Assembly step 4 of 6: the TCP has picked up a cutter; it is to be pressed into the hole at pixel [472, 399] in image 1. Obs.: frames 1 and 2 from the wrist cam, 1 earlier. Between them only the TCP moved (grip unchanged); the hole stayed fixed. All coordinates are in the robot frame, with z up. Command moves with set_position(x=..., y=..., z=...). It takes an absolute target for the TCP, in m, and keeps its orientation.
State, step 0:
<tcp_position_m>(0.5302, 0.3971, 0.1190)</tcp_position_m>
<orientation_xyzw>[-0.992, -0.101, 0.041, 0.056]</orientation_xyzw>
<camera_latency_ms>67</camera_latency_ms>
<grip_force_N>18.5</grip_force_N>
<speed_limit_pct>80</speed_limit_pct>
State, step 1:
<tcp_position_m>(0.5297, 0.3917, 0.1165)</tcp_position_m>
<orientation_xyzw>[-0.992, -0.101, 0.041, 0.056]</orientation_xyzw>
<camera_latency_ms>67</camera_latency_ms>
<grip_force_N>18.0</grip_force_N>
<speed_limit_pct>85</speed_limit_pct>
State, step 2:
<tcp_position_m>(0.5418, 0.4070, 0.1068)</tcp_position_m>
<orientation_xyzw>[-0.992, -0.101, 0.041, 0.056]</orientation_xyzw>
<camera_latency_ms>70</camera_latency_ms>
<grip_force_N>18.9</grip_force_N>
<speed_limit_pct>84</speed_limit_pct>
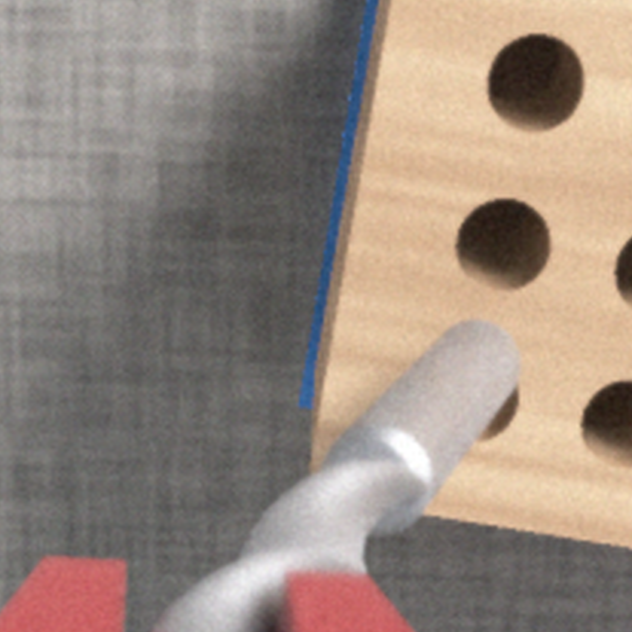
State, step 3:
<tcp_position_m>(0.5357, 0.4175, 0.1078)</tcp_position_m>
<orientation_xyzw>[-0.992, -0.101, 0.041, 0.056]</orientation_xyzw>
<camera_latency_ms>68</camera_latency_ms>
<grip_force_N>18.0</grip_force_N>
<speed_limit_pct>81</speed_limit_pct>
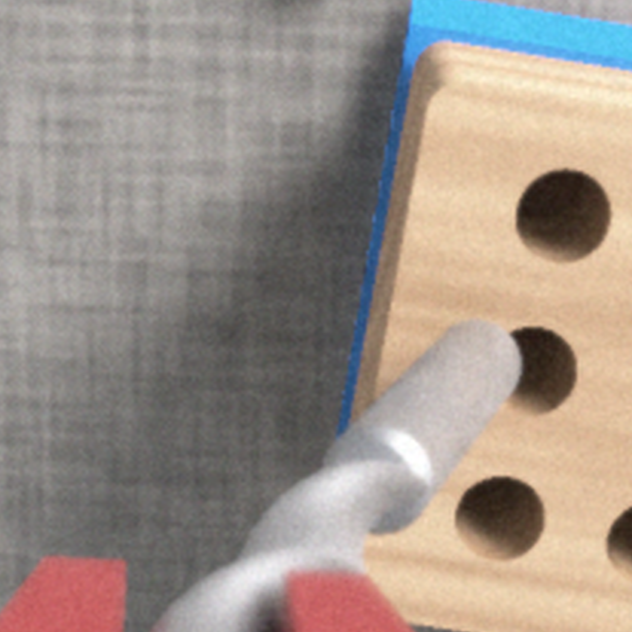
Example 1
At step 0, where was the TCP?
(0.5302, 0.3971, 0.1190)
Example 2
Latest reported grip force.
18.0 N
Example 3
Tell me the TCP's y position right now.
0.4175
